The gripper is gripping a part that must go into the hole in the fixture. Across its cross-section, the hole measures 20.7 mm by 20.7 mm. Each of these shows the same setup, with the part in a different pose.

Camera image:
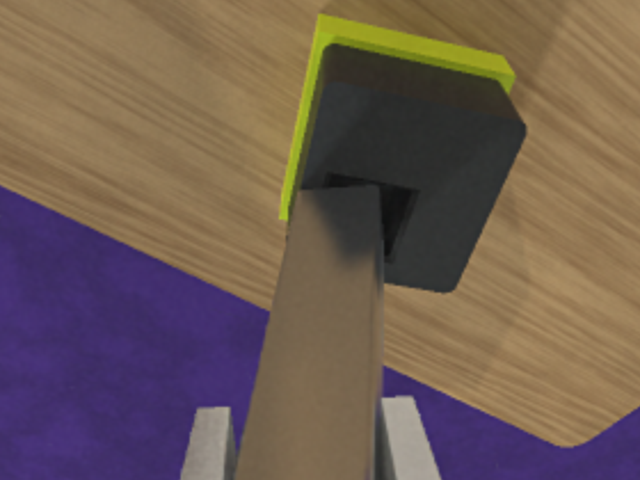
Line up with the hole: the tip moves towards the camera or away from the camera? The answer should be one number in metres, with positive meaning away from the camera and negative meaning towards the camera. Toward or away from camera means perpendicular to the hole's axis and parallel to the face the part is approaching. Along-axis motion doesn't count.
+0.001

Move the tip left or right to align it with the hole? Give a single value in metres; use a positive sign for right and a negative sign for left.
+0.005

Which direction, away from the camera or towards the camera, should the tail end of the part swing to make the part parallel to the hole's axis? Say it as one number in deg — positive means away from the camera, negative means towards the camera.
+1.7

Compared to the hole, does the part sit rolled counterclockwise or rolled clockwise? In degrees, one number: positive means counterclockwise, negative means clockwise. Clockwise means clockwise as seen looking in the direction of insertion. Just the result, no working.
+19.3
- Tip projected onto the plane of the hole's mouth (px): (341, 218)
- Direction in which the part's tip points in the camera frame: [0.08, -0.60, 0.79]

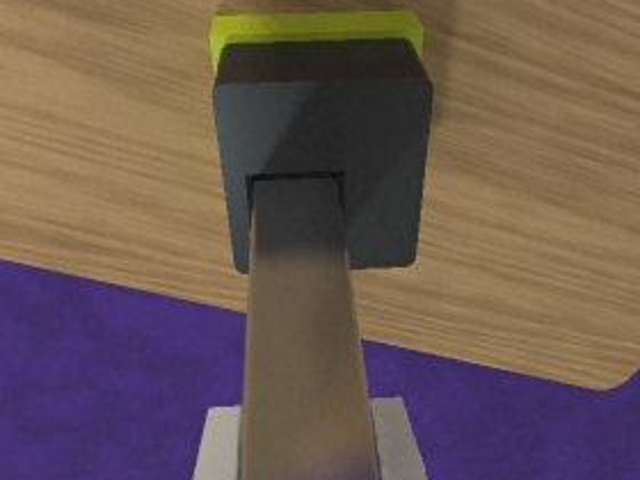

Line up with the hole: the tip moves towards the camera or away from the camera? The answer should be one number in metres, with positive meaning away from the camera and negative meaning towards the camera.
0.000

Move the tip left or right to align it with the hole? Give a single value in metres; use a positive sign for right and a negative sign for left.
0.000

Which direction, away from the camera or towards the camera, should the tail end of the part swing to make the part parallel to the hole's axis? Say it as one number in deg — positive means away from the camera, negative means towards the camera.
0.0

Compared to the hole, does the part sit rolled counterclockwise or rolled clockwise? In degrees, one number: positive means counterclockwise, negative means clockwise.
0.0
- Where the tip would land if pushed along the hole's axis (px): (296, 214)
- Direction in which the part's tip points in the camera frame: [-0.06, -0.63, 0.77]

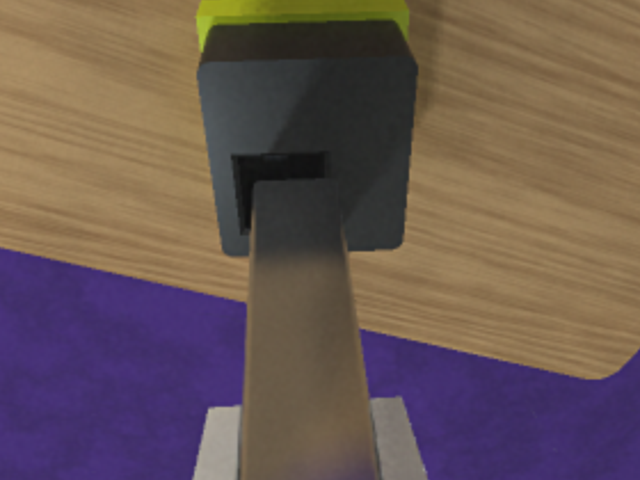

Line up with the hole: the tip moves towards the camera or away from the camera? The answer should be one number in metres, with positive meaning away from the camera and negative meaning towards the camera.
-0.004

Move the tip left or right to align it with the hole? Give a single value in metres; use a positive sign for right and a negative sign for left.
-0.003

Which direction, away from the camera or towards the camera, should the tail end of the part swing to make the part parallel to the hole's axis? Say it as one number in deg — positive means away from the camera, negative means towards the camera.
0.0

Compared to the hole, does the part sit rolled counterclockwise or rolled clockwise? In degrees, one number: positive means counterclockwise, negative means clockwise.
0.0
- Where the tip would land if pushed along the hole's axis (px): (296, 207)
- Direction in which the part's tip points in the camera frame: [-0.06, -0.63, 0.77]

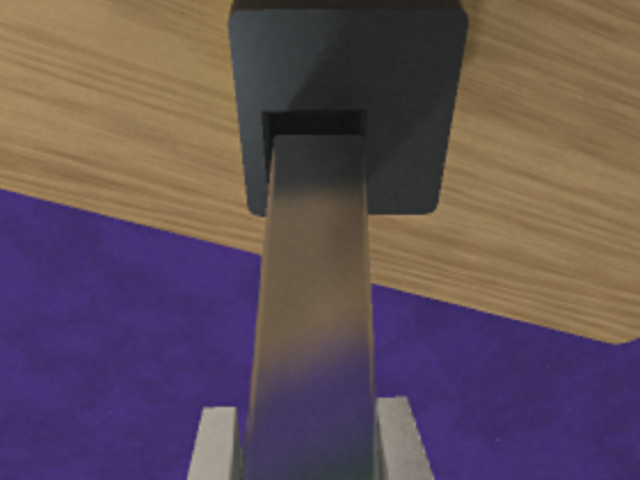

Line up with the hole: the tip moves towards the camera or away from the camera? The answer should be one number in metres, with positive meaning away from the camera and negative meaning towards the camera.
-0.002

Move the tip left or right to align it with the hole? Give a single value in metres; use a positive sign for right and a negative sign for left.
-0.001

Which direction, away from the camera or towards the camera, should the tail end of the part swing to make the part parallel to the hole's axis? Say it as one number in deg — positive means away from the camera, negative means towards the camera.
-5.8

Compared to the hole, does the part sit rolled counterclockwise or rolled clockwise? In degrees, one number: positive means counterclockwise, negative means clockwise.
+0.6
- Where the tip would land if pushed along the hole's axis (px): (319, 160)
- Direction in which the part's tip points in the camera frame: [0.01, -0.78, 0.63]

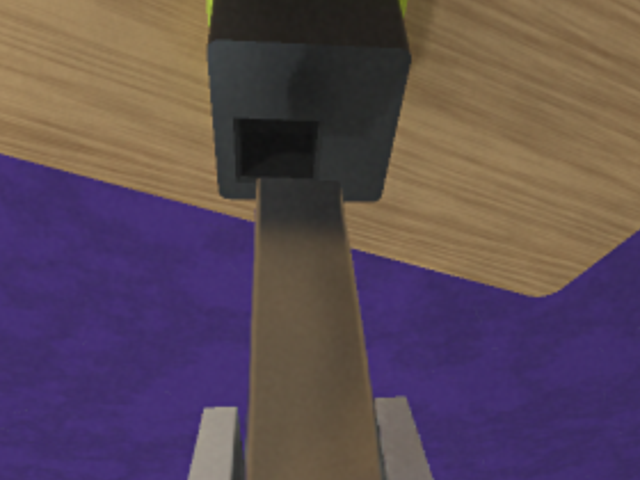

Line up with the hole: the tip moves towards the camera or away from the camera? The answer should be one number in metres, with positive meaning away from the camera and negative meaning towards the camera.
+0.002

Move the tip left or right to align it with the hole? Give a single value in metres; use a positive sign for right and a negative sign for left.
-0.005

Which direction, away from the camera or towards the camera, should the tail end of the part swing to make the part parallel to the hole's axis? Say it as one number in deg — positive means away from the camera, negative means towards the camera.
+14.1

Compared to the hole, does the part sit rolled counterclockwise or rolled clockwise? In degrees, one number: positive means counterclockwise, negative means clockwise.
-1.3
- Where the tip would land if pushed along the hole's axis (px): (295, 147)
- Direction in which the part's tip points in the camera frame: [-0.06, -0.63, 0.77]

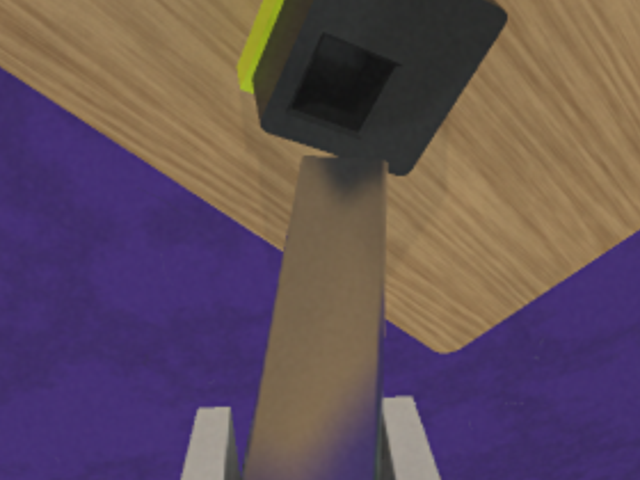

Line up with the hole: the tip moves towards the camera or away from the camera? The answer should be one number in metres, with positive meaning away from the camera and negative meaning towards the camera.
-0.009

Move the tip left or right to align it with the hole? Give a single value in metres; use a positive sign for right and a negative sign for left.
+0.009

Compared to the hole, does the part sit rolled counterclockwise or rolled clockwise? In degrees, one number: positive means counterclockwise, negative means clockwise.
+26.1
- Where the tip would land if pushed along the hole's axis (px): (323, 131)
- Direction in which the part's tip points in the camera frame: [0.08, -0.71, 0.70]

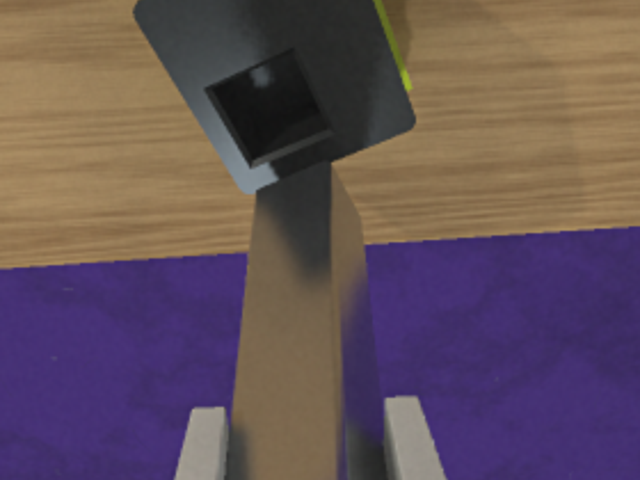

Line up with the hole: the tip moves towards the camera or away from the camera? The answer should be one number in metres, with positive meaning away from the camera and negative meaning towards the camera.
-0.020

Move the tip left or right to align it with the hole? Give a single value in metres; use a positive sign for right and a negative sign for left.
-0.009

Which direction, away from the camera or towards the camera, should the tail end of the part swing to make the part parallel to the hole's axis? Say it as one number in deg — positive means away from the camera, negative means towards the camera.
-1.6

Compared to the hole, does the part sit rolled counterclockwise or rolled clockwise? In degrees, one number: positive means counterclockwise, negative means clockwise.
+2.3
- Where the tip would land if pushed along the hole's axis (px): (307, 182)
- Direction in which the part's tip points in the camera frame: [-0.02, -0.66, 0.75]

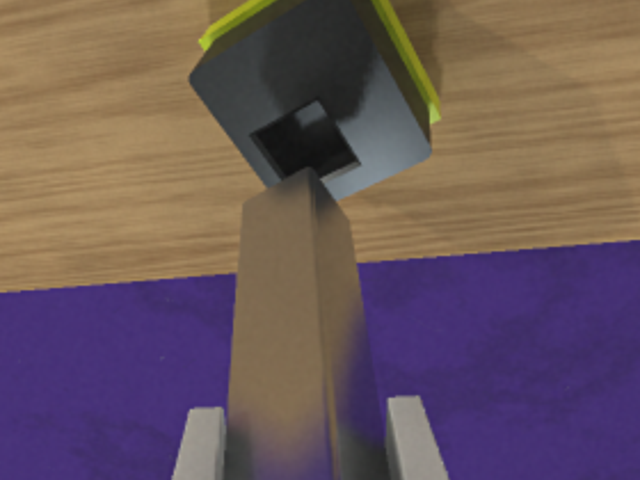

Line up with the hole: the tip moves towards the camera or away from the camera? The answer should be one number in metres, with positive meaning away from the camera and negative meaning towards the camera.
-0.002

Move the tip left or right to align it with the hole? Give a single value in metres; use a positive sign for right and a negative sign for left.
-0.002

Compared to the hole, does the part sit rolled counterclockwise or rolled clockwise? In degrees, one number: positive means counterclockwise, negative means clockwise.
-0.8
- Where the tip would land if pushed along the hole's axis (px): (311, 157)
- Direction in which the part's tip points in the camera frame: [-0.06, -0.63, 0.77]
